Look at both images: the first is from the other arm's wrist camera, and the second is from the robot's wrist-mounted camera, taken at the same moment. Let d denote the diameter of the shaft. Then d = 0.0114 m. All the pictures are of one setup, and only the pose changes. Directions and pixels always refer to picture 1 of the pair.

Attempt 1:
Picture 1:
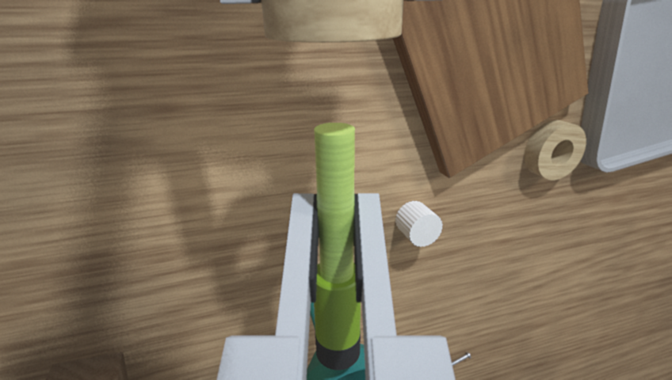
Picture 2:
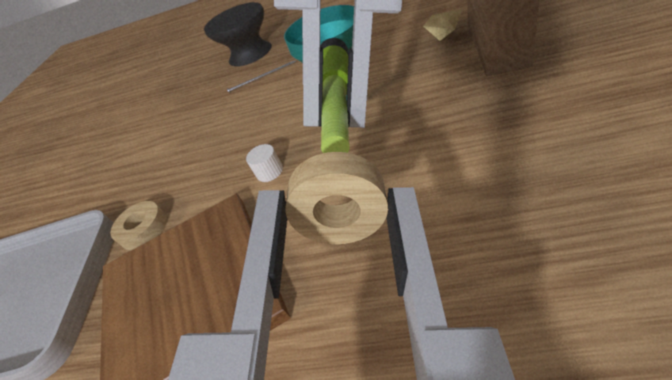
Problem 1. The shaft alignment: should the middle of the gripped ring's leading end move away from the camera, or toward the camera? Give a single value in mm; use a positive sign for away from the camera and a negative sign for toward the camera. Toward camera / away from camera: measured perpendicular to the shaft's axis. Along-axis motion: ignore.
0
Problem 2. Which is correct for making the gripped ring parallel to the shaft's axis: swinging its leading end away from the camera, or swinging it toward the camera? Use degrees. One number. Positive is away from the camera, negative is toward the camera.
0
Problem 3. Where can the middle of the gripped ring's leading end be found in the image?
[333, 34]
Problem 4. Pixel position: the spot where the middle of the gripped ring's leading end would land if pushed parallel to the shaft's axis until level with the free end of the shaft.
[334, 128]
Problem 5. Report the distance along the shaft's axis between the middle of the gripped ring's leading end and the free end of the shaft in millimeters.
24 mm

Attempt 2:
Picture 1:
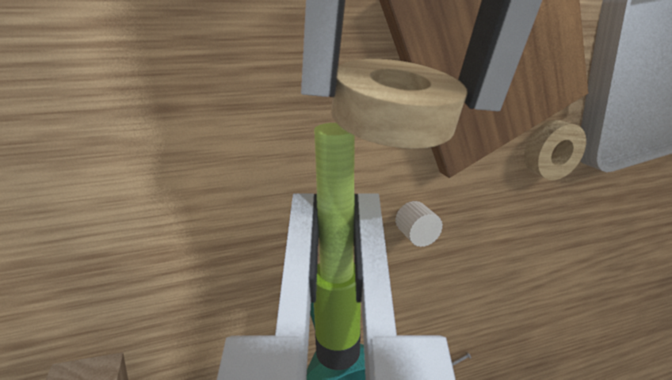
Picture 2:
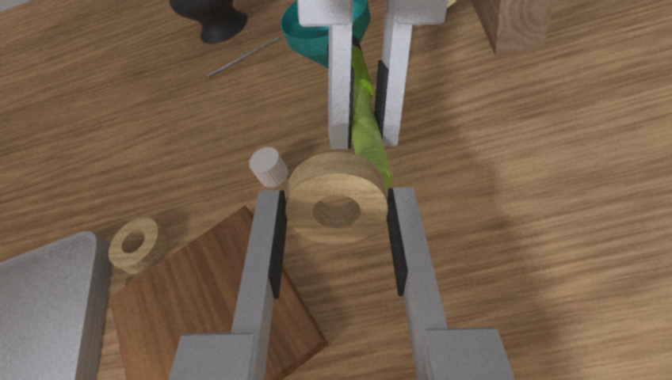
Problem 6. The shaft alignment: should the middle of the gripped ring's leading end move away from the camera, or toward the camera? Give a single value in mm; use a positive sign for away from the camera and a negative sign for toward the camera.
0
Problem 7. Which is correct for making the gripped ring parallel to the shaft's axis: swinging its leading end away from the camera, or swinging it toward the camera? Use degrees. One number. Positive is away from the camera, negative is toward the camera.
-7
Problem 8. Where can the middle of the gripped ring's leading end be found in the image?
[392, 118]
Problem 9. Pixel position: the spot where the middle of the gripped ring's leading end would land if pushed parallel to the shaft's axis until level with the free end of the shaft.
[391, 129]
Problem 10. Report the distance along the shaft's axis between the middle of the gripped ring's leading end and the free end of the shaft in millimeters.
3 mm

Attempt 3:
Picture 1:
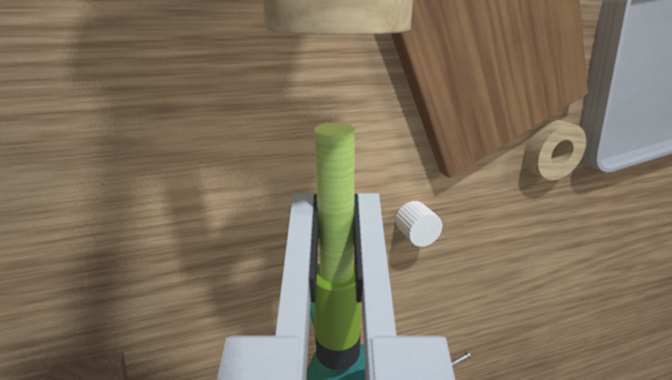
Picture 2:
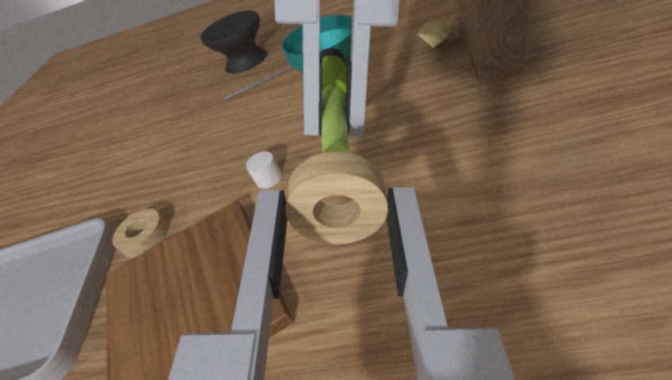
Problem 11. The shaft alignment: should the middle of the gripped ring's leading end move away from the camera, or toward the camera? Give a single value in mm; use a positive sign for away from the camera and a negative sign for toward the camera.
6
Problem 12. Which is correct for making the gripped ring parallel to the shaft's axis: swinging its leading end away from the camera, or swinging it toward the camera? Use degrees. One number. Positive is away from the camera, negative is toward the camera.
0
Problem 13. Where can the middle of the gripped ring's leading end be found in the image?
[337, 28]
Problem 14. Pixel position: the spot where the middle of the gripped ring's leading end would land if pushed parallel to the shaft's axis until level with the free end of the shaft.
[338, 135]
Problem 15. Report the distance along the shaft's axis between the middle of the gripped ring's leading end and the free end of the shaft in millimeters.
26 mm

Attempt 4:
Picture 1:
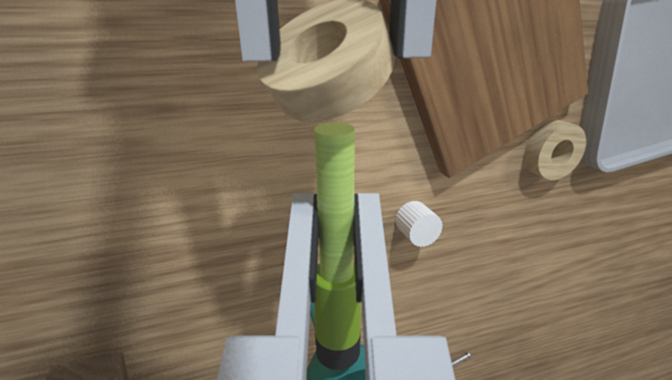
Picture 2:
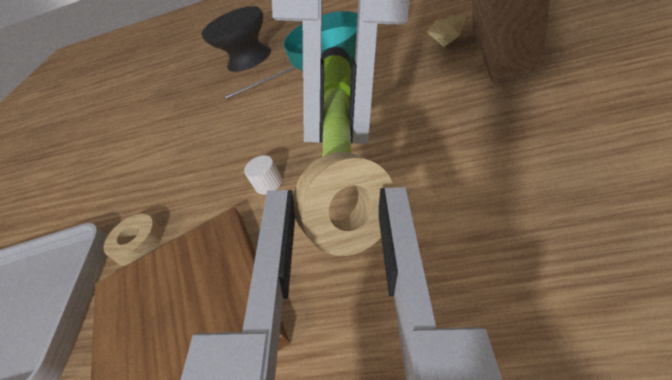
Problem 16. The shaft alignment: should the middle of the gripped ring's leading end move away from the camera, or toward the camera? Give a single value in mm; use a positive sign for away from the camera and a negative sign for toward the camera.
-3
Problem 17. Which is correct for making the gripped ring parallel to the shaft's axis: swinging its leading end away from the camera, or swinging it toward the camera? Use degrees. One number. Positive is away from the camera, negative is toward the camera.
-26
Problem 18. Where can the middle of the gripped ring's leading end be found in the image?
[333, 75]
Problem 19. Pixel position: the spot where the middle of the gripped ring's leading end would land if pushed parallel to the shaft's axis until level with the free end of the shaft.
[334, 125]
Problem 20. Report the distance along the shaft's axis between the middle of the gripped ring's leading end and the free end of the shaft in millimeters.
14 mm

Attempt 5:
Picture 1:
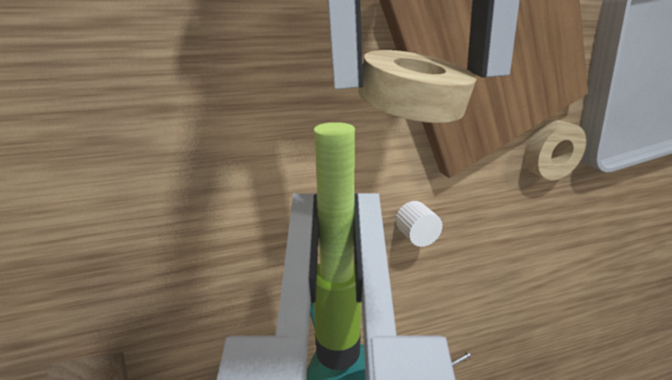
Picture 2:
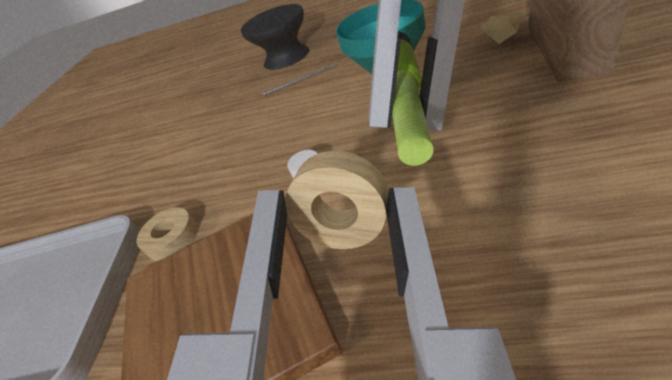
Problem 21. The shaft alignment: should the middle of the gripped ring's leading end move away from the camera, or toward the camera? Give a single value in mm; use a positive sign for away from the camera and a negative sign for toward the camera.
-19
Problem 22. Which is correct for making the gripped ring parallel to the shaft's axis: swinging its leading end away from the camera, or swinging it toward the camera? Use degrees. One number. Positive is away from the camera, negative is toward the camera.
-4
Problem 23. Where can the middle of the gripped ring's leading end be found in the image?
[410, 100]
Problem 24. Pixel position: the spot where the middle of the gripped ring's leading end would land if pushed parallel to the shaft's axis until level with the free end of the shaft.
[409, 110]
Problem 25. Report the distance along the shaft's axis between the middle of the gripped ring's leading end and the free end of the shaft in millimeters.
3 mm
